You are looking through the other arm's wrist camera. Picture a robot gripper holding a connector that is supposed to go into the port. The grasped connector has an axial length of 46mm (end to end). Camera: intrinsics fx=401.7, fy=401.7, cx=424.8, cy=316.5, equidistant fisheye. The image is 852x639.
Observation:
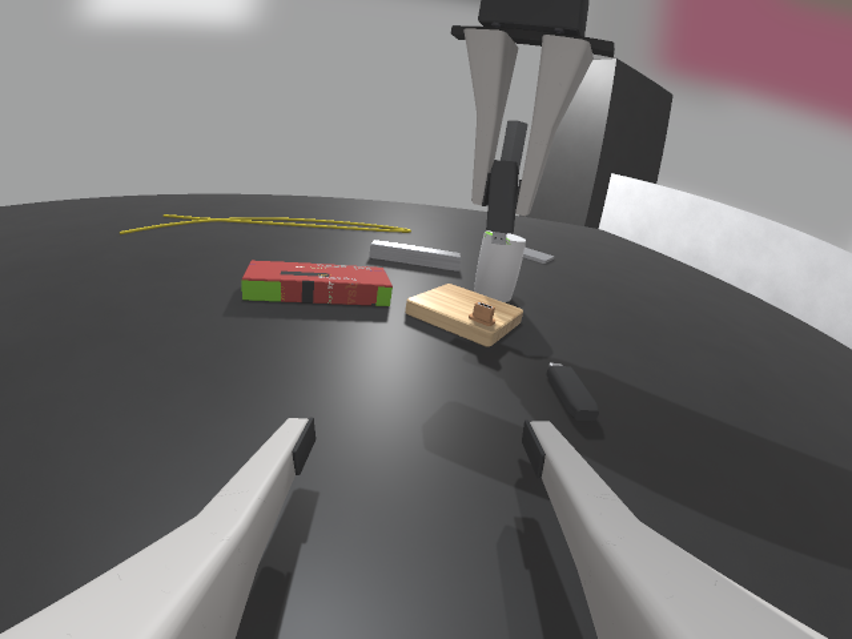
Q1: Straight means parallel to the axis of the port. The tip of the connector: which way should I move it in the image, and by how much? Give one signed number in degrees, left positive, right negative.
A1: 6°

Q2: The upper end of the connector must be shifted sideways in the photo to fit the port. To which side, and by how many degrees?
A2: Right, 6°

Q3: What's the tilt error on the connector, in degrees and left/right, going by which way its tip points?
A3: 6° right
